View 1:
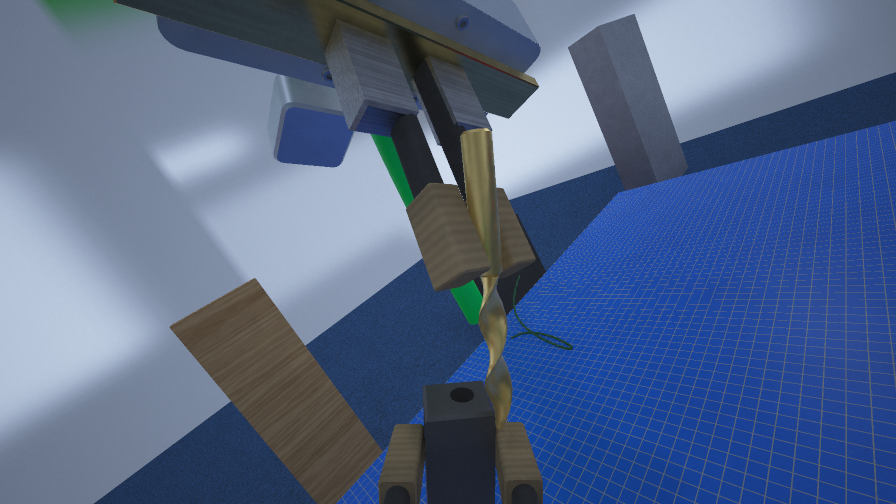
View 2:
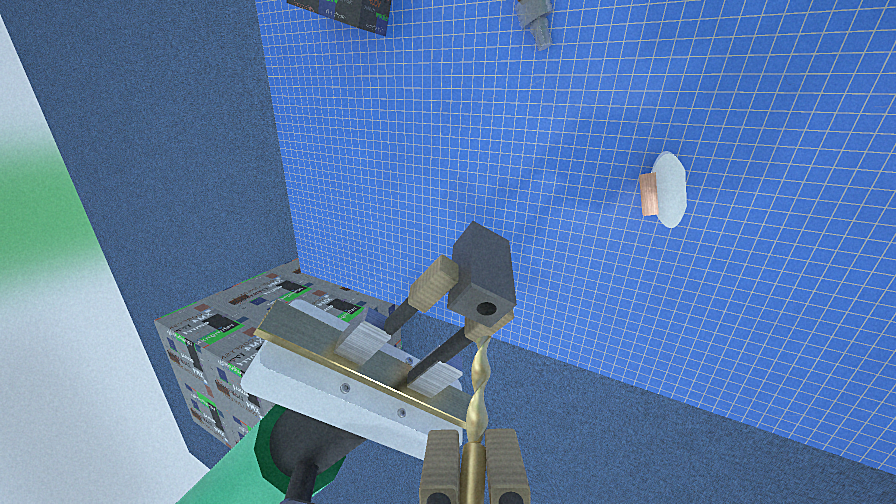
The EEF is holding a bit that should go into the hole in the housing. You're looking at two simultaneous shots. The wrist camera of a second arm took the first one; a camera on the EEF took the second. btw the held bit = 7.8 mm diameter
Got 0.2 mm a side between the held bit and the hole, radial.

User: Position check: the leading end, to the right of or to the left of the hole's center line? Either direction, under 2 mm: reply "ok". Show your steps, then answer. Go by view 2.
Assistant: Leading end at [483, 339], hole at [486, 308]
Gap along the axis ≈ 1.6 mm
Pushed straight in, it lands at [483, 336]
Its miss has a component of 3.5 px left
Scale that way ≈ 2.37 px/mm
Offset = 3.5 / 2.37 = 1.5 mm
Answer: ok

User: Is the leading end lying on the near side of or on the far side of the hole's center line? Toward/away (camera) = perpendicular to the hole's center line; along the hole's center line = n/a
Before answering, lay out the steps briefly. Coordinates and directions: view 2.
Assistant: View 2: leading end at [483, 339], hole at [486, 308]
View 1: leading end at [501, 419], hole at [462, 394]
Let g be the gap along the axis, d the offset away from view 2's camera, and s the offset to the right in view 2
s ≈ -1.5 mm
In view 2 it looks 13.0 mm out along the axis: 0.75 g + 0.66 d = 13.0
In view 1 it looks -6.6 mm out along the axis: 0.82 g - 0.41 d + 0.4 s = -6.6
Solving: g = 1.6 mm, d = 17.9 mm
Answer: far side

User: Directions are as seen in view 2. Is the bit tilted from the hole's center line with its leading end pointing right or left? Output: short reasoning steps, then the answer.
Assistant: Leading end at [483, 339]
50 mm back along its center line: [473, 465]
If it were straight, that would be at [485, 470]
The difference has a component of 11.7 px left
At about 3.17 px/mm, that's 11.7 / 3.17 = 3.7 mm
Its rear end leans asin(3.7 / 50) = 4° that way, so its leading end points right
Answer: right

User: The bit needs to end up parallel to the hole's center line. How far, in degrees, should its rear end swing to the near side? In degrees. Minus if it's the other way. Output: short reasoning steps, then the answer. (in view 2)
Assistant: If it were straight, the bit would be seen about 54° from end-on
It's seen about 50° from end-on
Its rear end leans 54 - 50 = 4° to the near side, so its leading end points to the far side
Answer: -4
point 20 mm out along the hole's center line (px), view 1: [461, 339]
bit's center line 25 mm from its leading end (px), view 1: [494, 341]
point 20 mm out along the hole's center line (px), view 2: [487, 351]
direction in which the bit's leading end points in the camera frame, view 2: [0.15, -0.58, 0.80]
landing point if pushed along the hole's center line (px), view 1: [501, 424]

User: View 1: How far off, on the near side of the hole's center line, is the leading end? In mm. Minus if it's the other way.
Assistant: 13.1

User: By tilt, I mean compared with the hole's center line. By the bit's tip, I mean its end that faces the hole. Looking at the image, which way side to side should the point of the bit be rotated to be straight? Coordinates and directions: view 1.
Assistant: Left
